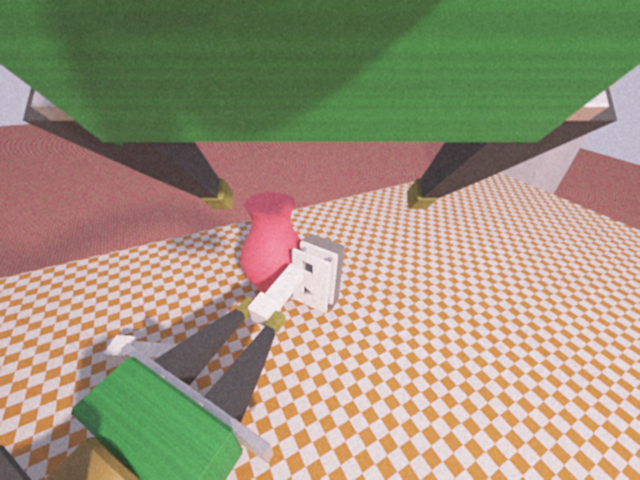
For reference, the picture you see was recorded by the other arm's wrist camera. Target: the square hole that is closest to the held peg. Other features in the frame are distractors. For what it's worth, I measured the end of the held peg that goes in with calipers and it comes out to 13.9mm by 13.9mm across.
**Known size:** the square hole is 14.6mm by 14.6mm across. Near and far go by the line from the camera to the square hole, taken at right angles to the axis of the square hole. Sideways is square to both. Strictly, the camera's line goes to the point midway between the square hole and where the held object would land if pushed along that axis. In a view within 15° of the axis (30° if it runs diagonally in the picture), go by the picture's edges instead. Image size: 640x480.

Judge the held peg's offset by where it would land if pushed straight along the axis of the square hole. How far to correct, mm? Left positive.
-4.8 mm
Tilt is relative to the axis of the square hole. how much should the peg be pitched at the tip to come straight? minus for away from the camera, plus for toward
-7°
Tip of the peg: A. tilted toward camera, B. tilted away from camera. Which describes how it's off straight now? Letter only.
A
